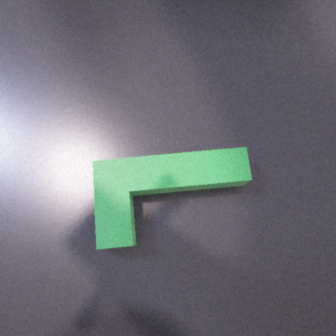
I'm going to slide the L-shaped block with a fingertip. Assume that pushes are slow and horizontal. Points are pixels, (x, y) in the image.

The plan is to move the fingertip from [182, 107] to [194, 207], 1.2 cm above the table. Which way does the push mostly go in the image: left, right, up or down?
down

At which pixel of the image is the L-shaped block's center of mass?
[157, 185]

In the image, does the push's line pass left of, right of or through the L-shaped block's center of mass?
Right of it

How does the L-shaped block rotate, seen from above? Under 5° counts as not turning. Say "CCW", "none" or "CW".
CW
